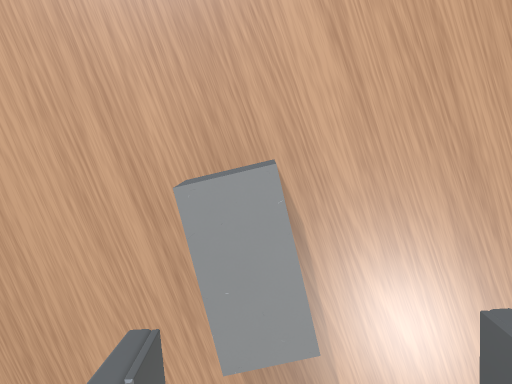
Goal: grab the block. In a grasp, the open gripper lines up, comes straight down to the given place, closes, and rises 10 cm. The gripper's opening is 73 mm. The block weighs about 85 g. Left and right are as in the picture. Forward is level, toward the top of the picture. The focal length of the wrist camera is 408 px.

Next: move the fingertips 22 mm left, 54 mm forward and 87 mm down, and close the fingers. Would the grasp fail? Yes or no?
Yes
